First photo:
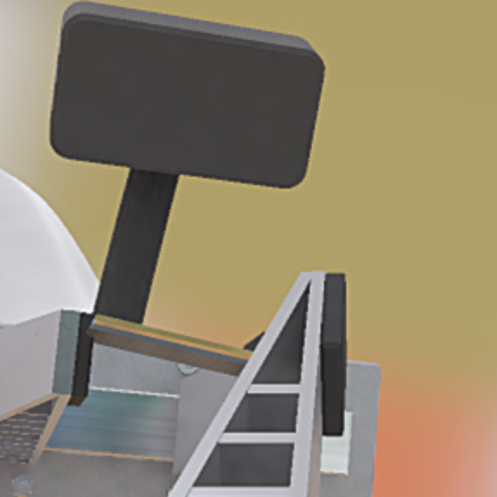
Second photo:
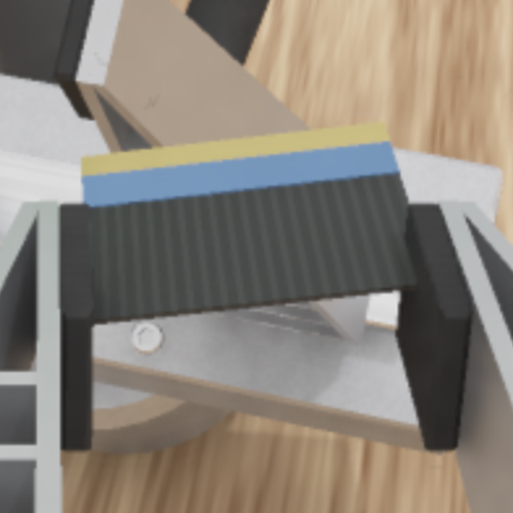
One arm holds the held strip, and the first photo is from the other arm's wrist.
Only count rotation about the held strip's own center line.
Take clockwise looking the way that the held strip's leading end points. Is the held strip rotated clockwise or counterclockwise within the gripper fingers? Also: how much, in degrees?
Counterclockwise, 7°
